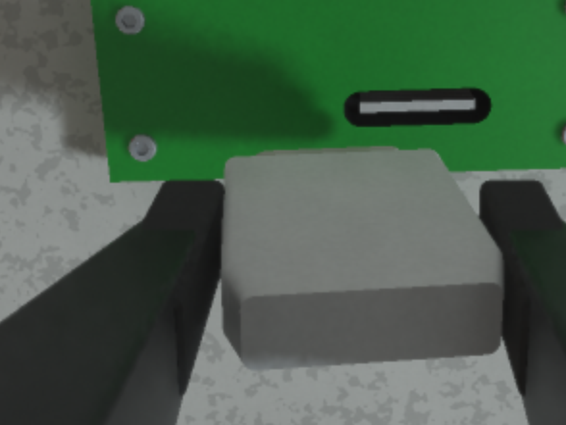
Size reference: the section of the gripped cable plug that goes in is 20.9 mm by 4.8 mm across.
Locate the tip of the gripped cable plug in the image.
(327, 164)
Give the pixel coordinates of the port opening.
(417, 107)
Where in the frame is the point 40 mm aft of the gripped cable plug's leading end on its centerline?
(368, 308)
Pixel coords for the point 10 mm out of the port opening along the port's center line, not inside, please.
(422, 128)
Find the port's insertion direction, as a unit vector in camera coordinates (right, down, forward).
[0.00, -0.26, 0.97]
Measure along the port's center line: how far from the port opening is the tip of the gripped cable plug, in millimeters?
10.5 mm
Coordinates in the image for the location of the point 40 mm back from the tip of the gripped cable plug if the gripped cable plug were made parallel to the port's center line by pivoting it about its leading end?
(316, 311)
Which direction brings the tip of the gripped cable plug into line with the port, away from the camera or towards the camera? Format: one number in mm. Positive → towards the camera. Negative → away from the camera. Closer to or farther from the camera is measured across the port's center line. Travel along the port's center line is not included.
+4.0
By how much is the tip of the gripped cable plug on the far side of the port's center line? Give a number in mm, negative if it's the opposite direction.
+4.0
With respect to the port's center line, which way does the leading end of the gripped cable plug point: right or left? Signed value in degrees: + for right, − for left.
-7
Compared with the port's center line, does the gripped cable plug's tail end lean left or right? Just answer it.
Right
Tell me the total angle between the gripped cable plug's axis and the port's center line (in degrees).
7 degrees
